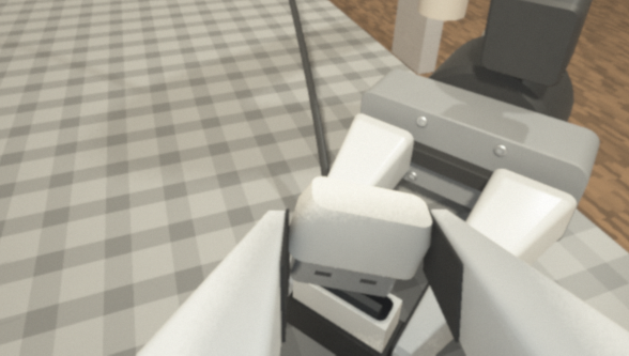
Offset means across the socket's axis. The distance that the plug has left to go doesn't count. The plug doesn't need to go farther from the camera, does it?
Yes, it does.

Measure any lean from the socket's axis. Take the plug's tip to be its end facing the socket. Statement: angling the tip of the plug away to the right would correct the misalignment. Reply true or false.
true

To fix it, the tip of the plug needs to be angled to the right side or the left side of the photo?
It needs to be angled to the right side.

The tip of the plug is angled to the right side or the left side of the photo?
It is angled to the left side.

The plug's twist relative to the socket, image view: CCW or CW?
CCW

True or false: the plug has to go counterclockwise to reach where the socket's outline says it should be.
False.

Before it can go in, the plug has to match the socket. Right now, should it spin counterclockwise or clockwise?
clockwise

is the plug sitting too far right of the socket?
no

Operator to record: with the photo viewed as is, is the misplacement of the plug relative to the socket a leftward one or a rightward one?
Leftward

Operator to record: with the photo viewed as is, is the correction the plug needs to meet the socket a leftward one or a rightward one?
Rightward

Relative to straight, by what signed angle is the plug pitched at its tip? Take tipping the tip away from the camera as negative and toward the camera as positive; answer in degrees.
+6°
